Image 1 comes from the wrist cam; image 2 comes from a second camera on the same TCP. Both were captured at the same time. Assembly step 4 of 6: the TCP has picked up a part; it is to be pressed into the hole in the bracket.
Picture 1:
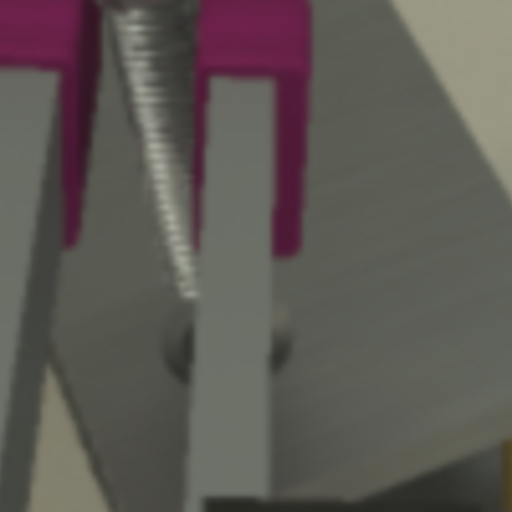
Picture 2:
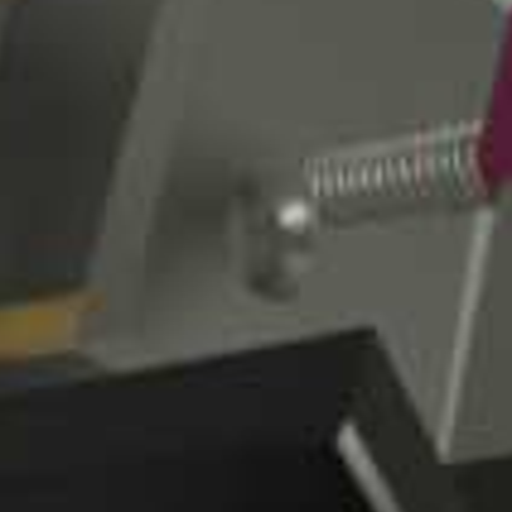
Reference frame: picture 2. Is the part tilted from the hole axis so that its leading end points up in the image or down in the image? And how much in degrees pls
0°
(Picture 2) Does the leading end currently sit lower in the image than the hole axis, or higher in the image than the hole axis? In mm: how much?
Higher, 2.9 mm
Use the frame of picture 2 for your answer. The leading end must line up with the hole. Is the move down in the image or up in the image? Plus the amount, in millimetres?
Down, 2.9 mm
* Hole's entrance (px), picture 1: (226, 338)
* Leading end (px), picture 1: (206, 271)
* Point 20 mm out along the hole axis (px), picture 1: (201, 207)
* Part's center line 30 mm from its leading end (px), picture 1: (164, 53)
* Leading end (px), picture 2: (328, 194)
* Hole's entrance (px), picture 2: (270, 236)
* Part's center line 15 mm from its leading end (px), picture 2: (462, 168)
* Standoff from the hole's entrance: 5.9 mm
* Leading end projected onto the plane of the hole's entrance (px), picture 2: (278, 203)
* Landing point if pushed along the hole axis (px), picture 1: (214, 308)
